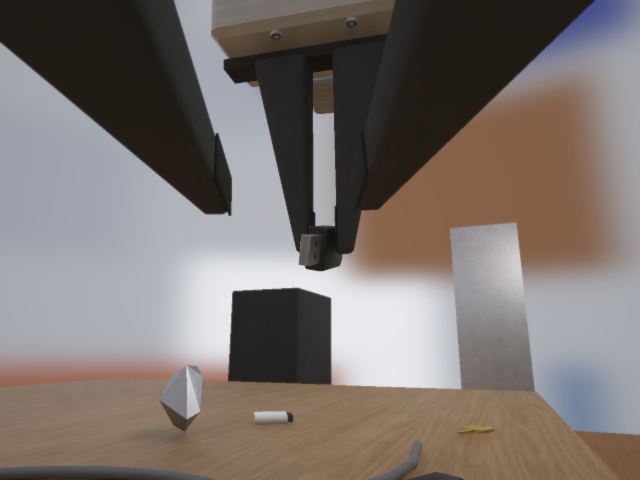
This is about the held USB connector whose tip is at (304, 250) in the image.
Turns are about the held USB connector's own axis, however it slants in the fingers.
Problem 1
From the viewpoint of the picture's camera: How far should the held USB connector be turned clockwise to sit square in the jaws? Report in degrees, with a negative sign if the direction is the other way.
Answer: -10
